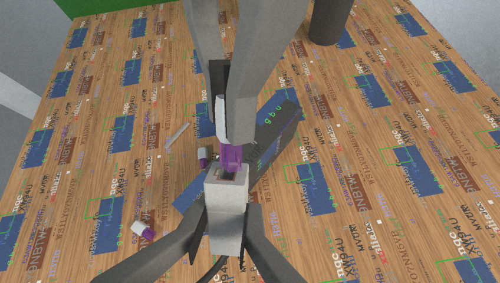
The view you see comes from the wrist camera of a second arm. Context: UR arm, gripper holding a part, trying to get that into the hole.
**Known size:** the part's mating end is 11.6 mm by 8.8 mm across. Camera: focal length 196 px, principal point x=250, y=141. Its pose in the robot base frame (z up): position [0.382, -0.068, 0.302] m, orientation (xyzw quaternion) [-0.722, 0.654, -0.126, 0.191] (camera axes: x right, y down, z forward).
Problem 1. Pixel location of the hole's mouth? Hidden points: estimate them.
x=227, y=172

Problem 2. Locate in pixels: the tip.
x=232, y=166

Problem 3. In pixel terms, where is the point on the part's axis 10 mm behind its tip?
x=231, y=147

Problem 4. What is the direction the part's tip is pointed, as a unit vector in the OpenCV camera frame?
[-0.02, 0.93, 0.36]

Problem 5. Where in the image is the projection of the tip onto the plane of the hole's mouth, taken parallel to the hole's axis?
x=232, y=171

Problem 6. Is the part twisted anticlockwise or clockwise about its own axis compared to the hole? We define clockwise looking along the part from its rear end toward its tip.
anticlockwise

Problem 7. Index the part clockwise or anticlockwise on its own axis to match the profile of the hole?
clockwise

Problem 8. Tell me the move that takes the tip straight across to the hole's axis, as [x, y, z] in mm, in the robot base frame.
[-0.8, 2.0, 0.7]

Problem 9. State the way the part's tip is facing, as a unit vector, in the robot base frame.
[-0.68, -0.01, -0.73]

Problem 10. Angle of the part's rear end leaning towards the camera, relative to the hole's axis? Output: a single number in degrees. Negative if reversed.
-4
